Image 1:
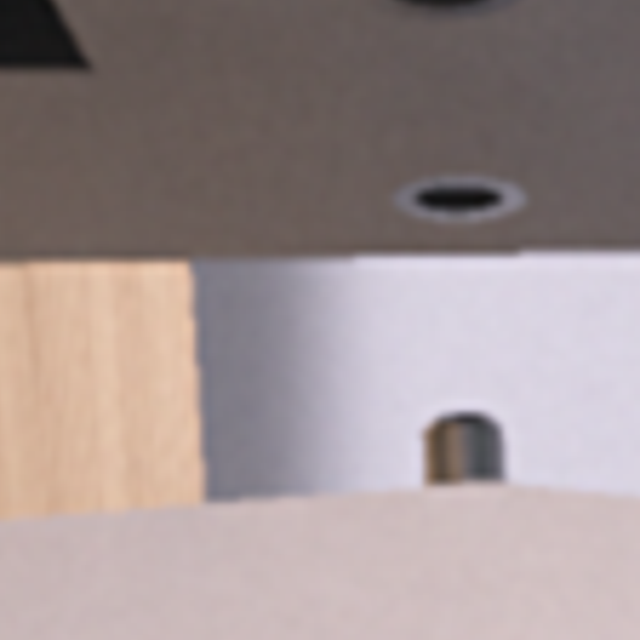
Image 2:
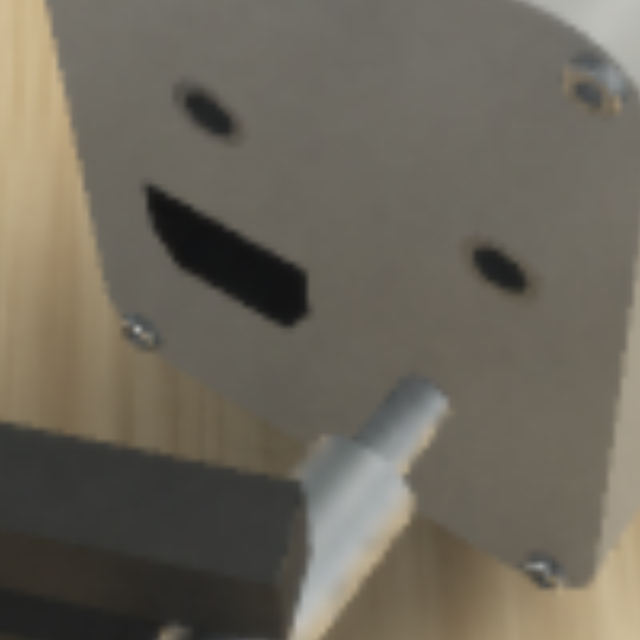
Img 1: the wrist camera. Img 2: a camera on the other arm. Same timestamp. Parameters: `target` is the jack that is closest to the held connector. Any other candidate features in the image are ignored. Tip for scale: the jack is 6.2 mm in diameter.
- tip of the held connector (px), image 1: x=461, y=418
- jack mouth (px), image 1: x=459, y=198
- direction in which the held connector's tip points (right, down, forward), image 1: [-0.07, -0.92, 0.38]
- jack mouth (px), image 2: x=500, y=269
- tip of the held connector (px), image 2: x=429, y=391
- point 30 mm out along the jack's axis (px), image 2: x=324, y=506
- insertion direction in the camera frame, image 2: [0.58, -0.66, 0.47]
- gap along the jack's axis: 15 mm
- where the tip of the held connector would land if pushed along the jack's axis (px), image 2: x=513, y=276
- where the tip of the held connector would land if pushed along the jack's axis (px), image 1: x=460, y=205
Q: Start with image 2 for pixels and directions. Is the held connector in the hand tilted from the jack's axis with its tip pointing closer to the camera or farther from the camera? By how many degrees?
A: 3.0° farther
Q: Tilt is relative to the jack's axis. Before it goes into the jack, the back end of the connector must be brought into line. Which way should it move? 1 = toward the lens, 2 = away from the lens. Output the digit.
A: 2
